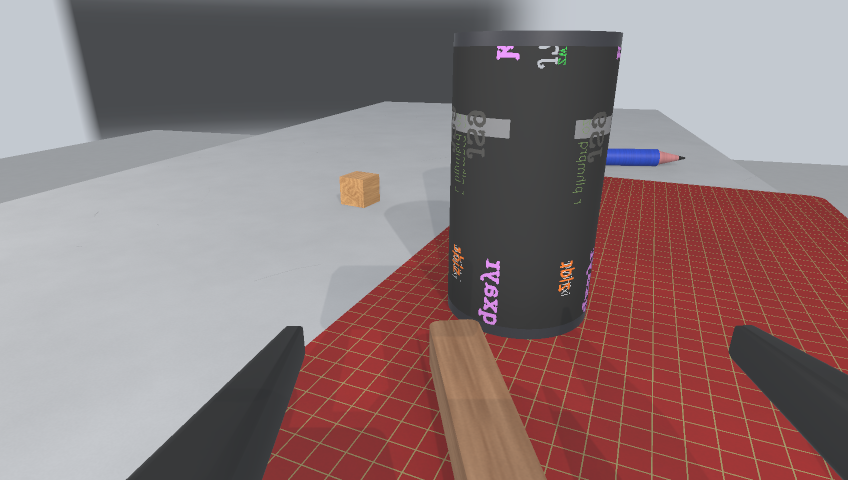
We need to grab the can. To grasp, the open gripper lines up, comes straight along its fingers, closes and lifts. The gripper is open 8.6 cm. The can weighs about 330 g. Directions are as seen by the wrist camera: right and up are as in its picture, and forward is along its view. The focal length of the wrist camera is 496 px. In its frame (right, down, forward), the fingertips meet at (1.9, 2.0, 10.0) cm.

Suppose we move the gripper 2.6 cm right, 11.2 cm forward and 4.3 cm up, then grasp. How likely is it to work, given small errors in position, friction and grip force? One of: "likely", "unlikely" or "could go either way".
could go either way
